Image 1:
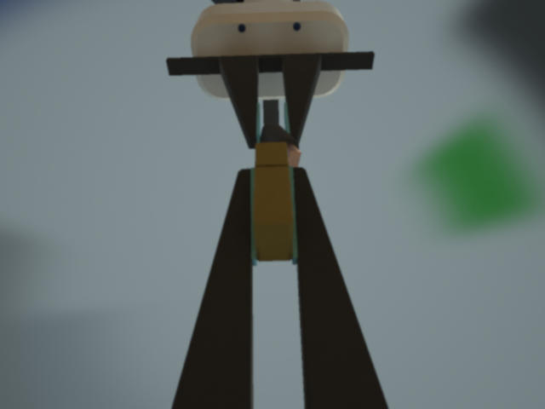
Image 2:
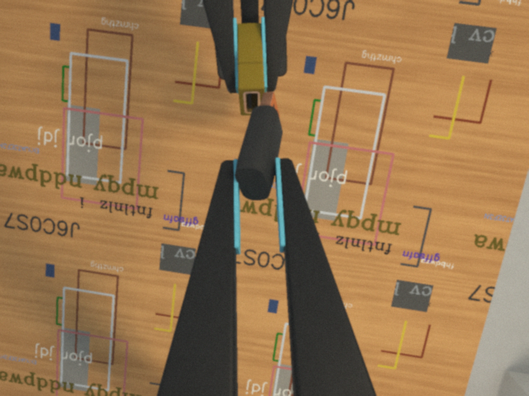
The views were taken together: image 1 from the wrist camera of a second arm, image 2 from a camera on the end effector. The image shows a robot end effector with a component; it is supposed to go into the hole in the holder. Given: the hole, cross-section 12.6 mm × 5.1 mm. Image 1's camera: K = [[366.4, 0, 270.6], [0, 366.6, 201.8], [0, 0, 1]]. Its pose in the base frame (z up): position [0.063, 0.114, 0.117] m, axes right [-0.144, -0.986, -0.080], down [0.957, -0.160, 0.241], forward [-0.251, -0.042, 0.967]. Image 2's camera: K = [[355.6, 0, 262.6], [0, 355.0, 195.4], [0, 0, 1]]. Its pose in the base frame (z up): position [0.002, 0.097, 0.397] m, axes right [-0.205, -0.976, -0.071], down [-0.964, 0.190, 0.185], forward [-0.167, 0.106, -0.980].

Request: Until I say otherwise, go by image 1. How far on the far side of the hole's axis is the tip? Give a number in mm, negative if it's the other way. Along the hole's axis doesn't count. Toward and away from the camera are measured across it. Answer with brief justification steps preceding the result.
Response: Image 1: tip at [292, 166], hole at [271, 163]
Image 2: tip at [271, 104], hole at [252, 102]
Let g be the gap along the axis, d the offset away from image 1's camera, and s the offset to the right in image 1
s ≈ 7.7 mm
In image 1 it looks -1.5 mm out along the axis: 0.59 g - 0.81 d + 0.04 s = -1.5
In image 2 it looks 0.9 mm out along the axis: 0.79 g - 0.62 d + 0.03 s = 0.9
Solving: g = 6.1 mm, d = 6.7 mm
Final answer: +6.7
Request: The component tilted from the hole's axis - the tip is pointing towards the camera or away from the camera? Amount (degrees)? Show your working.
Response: Tip at [292, 166]
30 mm back along its center line: [276, 146]
If it were straight, that would be at [288, 126]
The difference has a component of 16.8 px away from the camera
At about 1.91 px/mm, that's 16.8 / 1.91 = 8.8 mm
Its tail end leans asin(8.8 / 30) = 17° that way, so its tip points towards the camera
Final answer: 17° towards
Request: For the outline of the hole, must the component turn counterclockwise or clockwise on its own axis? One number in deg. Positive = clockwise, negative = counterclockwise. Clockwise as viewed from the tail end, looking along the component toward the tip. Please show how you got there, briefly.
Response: Across its tip, its midline runs from [289, 181] to [296, 151]
Matched to the hole, that would run from [293, 181] to [292, 151]
So it's rolled about 15° counterclockwise
Final answer: +15
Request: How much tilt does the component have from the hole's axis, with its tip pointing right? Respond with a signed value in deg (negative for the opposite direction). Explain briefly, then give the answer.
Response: Tip at [292, 166]
30 mm back along its center line: [276, 146]
If it were straight, that would be at [288, 126]
The difference has a component of 13.7 px left
At about 2.23 px/mm, that's 13.7 / 2.23 = 6.1 mm
Its tail end leans asin(6.1 / 30) = 12° that way, so its tip points right
Final answer: +12
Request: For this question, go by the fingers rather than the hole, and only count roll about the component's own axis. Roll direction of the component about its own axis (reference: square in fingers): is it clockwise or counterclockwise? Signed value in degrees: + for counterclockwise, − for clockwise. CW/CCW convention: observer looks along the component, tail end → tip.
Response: +13
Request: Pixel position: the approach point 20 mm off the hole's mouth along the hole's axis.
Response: [270, 133]
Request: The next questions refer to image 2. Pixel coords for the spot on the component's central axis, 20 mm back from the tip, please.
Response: [264, 135]
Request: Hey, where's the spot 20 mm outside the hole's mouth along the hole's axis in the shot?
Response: [253, 142]
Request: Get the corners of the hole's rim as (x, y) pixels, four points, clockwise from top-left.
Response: [245, 93], [257, 93], [258, 111], [246, 112]
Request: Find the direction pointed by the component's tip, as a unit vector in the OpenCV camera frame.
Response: [0.15, -0.74, 0.65]
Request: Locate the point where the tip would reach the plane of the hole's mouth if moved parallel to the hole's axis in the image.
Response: [270, 92]
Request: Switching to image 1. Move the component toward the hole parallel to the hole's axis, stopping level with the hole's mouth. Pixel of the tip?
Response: [293, 177]
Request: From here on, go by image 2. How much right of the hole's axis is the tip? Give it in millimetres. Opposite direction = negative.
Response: +8.2
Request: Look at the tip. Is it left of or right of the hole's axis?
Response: right
